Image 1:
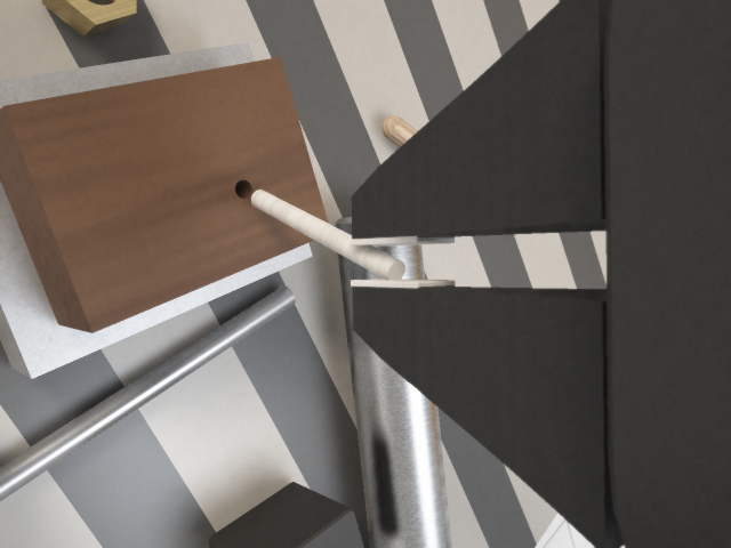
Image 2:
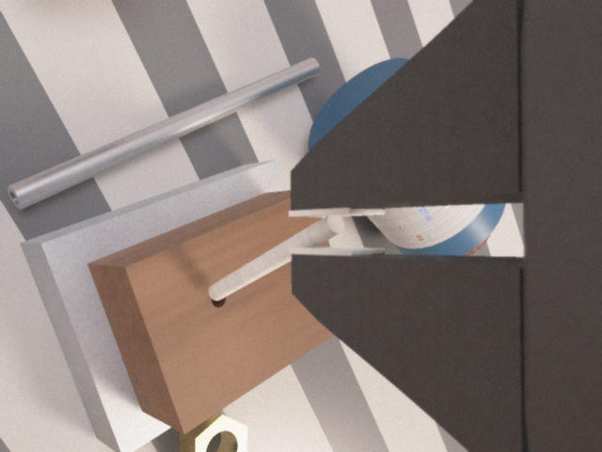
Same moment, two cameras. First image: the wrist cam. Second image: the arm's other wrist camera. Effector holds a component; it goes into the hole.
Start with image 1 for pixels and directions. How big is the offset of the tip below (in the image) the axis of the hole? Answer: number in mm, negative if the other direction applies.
+2.6

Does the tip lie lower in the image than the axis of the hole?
yes

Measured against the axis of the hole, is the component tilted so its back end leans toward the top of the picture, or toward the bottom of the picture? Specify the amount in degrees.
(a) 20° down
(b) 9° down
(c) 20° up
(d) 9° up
a

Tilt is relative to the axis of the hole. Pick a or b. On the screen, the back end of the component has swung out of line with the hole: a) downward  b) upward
a

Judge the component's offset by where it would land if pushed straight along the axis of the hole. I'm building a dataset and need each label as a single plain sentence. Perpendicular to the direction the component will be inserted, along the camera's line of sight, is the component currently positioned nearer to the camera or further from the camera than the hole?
It is positioned further from the camera.

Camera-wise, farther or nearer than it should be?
Farther
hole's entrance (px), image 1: x=243, y=189
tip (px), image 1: x=259, y=198
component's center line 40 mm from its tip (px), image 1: x=375, y=260
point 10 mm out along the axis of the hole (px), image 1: x=267, y=184
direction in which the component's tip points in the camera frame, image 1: [-0.62, -0.34, 0.71]
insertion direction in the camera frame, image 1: [-0.64, 0.01, 0.77]
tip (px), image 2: x=216, y=292
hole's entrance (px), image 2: x=218, y=299
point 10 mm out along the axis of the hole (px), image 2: x=241, y=302
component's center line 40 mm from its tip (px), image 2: x=317, y=234
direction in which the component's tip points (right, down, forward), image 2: [-0.59, 0.36, 0.73]
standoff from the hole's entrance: 2.5 mm
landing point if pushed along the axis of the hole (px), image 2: x=210, y=291
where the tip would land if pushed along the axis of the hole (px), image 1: x=253, y=199

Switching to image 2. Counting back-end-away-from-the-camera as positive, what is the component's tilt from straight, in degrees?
-5 degrees

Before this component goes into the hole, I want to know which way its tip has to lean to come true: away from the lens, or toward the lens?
Toward the lens
